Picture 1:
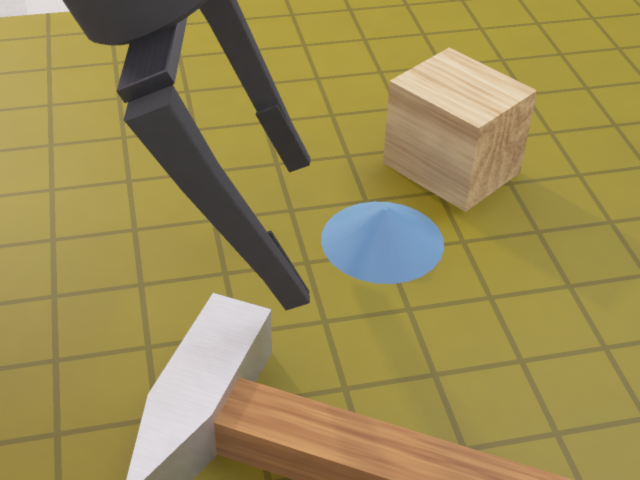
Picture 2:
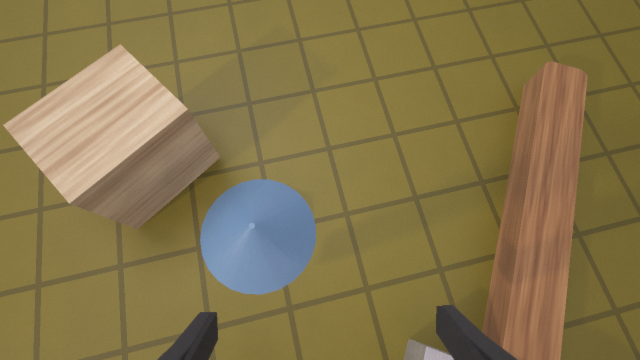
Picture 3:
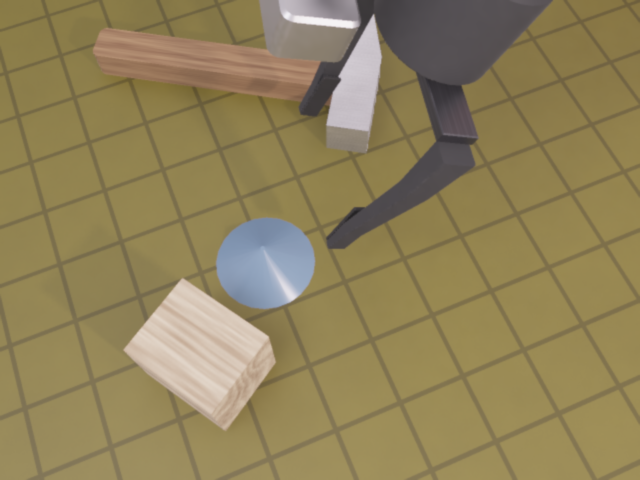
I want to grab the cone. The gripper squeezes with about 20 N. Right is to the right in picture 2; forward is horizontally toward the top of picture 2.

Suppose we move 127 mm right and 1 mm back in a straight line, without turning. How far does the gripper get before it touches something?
All the way
